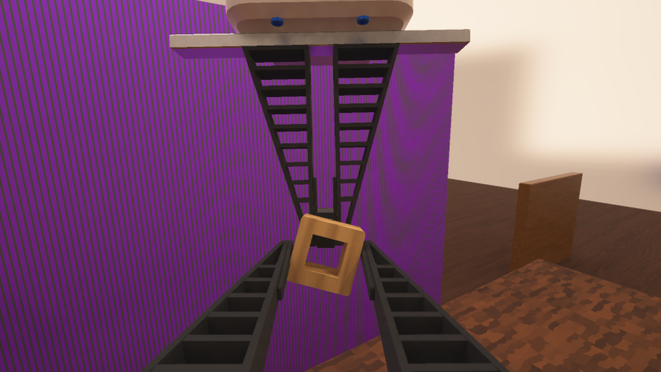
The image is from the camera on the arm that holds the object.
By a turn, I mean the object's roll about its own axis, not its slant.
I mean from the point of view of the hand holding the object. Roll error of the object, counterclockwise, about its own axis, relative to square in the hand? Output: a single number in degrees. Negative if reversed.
-14

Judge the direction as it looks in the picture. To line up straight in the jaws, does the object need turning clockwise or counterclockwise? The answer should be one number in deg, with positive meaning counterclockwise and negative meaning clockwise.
+14

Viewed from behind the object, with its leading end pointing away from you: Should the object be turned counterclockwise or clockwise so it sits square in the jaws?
Counterclockwise

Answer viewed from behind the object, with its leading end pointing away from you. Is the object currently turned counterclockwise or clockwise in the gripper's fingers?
Clockwise
